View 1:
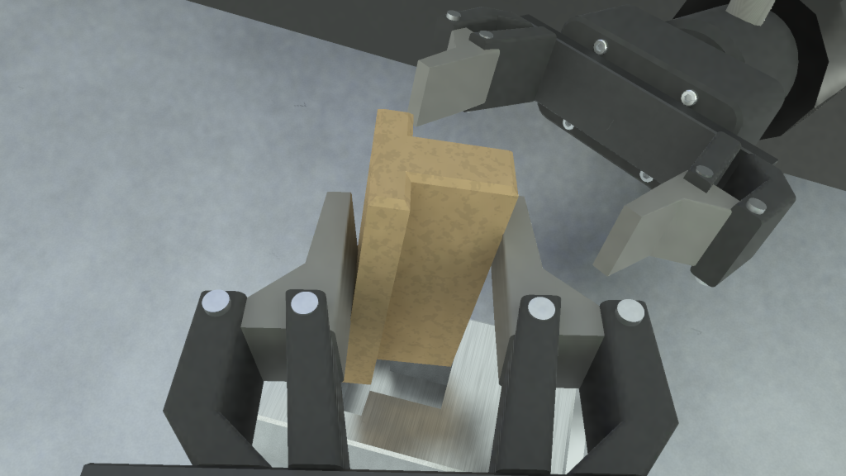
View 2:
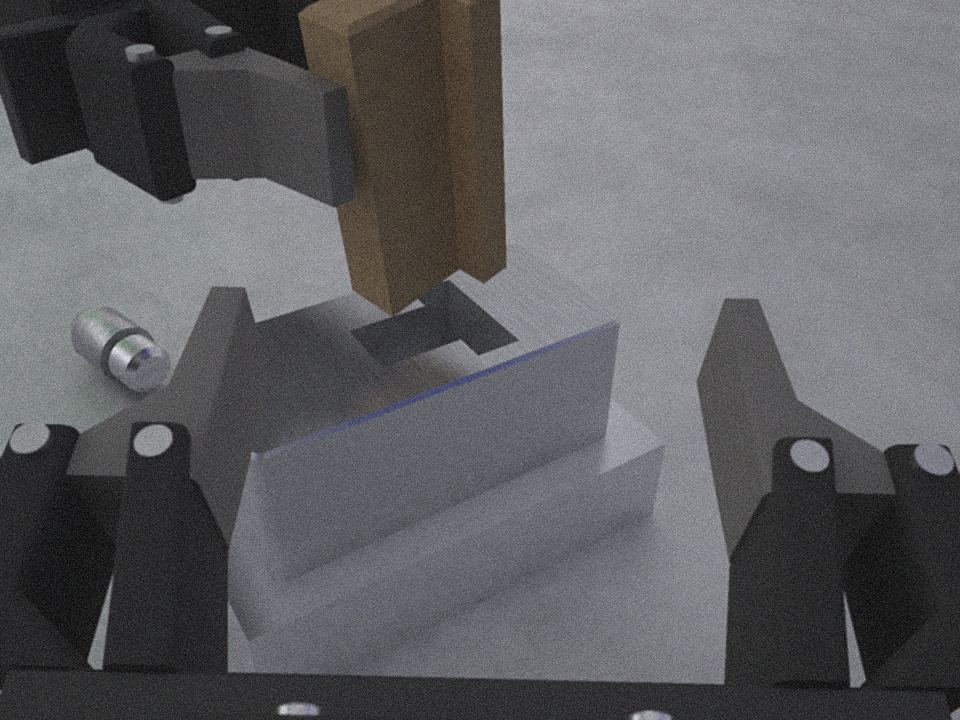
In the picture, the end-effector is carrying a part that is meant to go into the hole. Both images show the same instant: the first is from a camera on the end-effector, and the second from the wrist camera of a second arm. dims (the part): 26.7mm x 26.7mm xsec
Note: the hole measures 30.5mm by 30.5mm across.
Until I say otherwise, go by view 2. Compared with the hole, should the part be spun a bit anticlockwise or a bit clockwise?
clockwise

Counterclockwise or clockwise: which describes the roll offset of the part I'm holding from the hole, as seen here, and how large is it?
Counterclockwise, 14°.

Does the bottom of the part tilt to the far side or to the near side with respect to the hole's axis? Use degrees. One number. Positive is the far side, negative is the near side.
10

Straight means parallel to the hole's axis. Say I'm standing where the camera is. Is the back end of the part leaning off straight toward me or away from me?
Toward

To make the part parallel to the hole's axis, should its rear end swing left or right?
right

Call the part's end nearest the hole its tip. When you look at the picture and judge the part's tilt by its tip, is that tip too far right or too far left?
The tip is too far right.

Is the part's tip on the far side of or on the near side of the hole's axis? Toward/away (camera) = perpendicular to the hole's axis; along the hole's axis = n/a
near side
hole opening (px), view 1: (394, 367)
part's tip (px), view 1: (398, 342)
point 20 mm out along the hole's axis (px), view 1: (391, 331)
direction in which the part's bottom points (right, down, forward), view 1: [-0.17, 0.66, 0.73]
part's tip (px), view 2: (419, 275)
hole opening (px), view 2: (425, 327)
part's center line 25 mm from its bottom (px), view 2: (407, 178)
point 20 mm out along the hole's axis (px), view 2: (423, 250)
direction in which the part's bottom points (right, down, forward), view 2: [0.04, 0.69, 0.72]
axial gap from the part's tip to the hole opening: 14.4 mm
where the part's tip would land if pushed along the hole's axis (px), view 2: (421, 330)
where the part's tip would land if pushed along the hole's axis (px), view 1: (399, 367)

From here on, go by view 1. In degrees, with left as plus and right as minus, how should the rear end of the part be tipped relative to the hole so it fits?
+10°

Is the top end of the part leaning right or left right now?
Right
